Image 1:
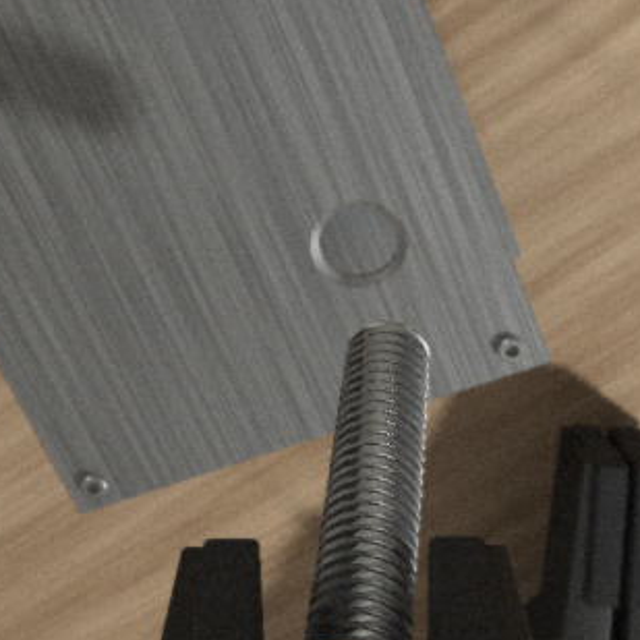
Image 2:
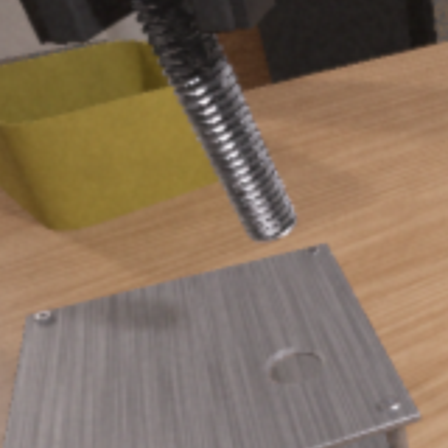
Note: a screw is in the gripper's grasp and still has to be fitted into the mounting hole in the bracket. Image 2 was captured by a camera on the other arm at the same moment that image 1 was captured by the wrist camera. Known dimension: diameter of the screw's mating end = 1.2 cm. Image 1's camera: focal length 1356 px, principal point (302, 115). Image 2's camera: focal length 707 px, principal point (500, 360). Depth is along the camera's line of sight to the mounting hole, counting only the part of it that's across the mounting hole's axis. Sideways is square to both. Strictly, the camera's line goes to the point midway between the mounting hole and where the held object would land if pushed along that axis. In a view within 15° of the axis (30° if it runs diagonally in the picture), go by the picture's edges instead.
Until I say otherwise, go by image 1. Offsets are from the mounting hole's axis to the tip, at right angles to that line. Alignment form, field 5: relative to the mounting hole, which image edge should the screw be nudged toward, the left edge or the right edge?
Left edge

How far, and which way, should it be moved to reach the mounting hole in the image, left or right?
3.5 mm left

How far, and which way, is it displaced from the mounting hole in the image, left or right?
3.5 mm right

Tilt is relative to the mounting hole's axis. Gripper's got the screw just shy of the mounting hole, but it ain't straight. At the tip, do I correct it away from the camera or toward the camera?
Away

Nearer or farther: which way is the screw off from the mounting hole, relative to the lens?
Nearer

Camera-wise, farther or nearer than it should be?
Nearer

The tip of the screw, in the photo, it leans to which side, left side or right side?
right

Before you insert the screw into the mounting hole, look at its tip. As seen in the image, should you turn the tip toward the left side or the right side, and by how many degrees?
The left side, 7 degrees

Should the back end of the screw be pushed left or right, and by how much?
Right, 7°
